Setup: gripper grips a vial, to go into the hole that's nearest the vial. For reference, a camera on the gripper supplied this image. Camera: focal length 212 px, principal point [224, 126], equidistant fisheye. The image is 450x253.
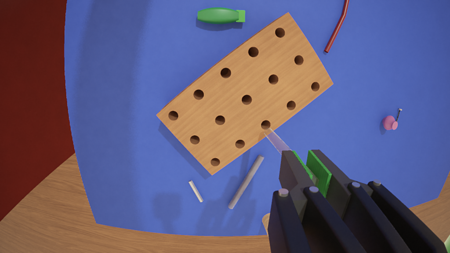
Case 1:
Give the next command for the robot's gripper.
Swing the vial's tail end 4.5° to the left, pivoting on its tip. Shift the vial 3.5 mm toward the top of the picture. Then push it straight in.

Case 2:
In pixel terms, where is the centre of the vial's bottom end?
[267, 131]

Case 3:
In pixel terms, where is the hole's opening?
[265, 124]

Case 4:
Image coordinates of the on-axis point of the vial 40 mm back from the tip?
[282, 148]

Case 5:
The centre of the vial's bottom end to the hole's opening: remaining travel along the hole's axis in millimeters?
Unclear at this size: roughly 3 to 26 mm. A closer look would settle it.

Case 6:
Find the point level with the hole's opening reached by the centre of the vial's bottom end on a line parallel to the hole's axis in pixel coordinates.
[265, 128]
